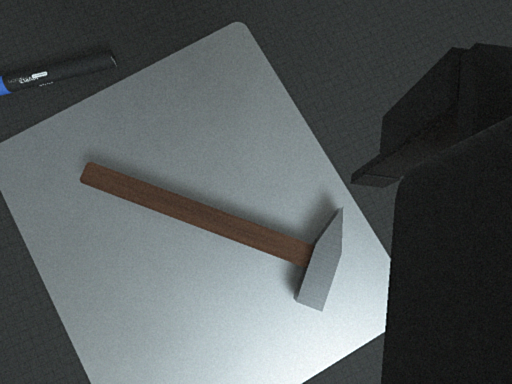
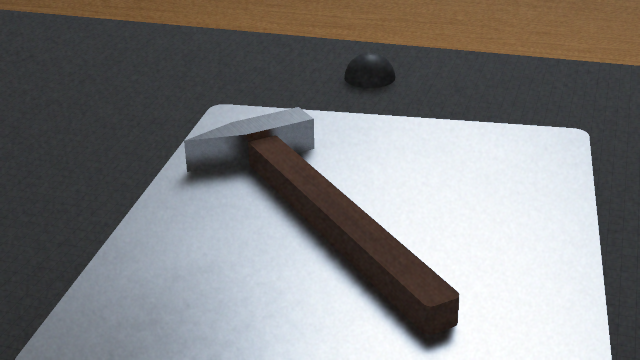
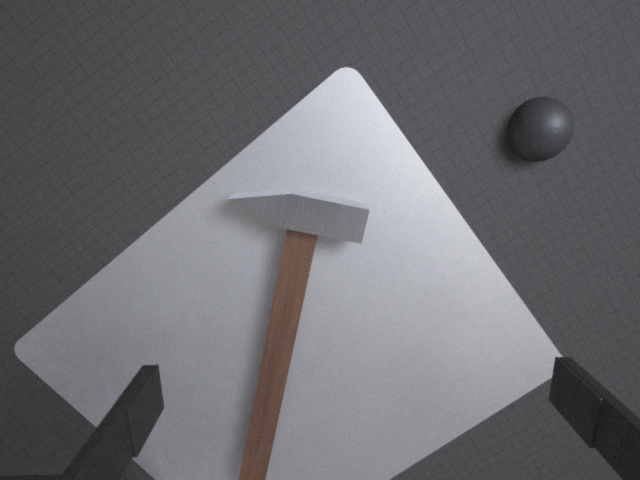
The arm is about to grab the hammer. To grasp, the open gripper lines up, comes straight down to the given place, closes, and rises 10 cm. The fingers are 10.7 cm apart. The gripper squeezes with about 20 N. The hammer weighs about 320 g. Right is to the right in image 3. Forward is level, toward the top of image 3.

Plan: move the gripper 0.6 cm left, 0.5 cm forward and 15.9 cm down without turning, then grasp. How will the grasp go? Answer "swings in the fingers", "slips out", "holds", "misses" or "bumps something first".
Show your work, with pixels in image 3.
Open fingertips: (241, 229) and (405, 226)
Their height above the table: 1.4 cm
Way in: clear.
The fingers overlap it by 0.9 cm from their tips.
Width at the pads: 5.4 cm
Once gripped, the pads press on it about 15° from head-on.
Weight: about 320 g
Center of mass: (305, 235), 1.1 cm horizontally from the middle of where it's gripped
The pads can hold that.
Answer: holds

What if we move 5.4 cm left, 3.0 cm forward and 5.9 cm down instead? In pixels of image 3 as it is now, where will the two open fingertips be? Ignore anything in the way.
(71, 230) and (342, 225)

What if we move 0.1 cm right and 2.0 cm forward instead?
(158, 320) and (566, 312)
